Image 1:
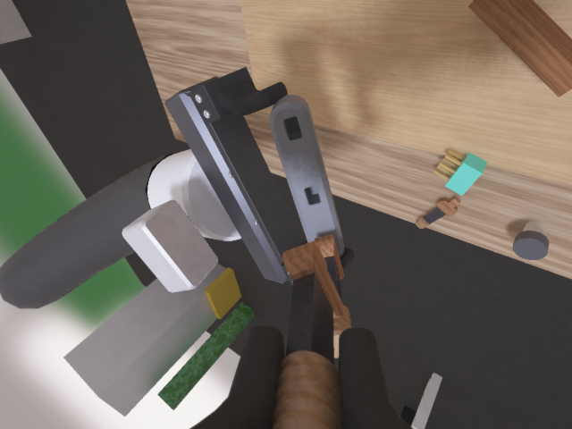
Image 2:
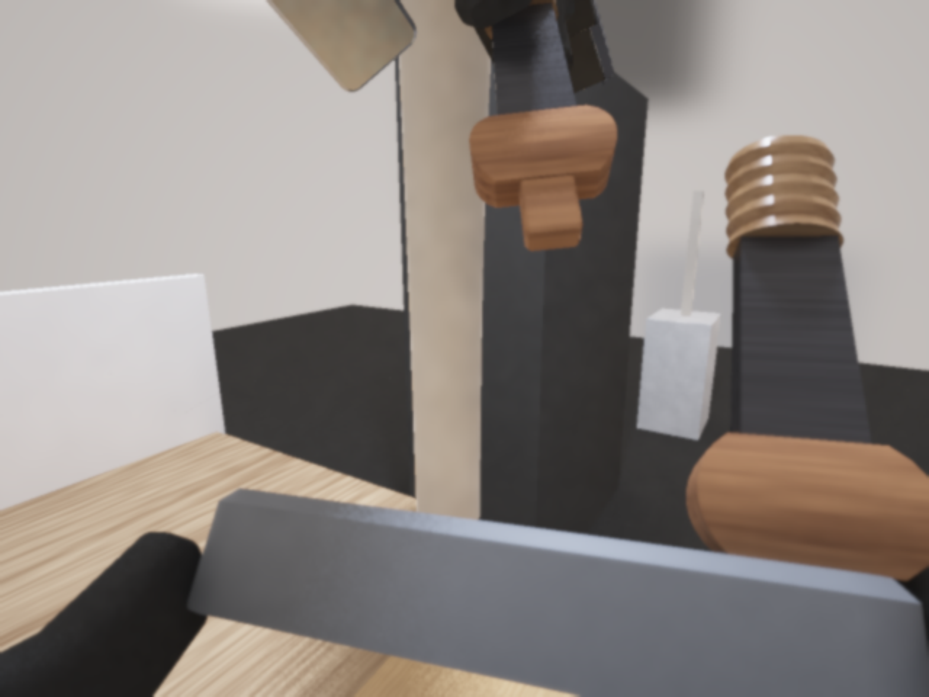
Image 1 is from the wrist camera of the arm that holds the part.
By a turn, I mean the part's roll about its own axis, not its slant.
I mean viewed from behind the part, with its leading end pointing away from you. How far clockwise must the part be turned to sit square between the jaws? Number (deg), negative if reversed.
22
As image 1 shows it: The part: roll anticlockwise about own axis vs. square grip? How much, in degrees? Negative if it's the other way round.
22
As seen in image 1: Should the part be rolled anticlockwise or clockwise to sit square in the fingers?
clockwise
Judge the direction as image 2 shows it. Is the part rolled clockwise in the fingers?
yes
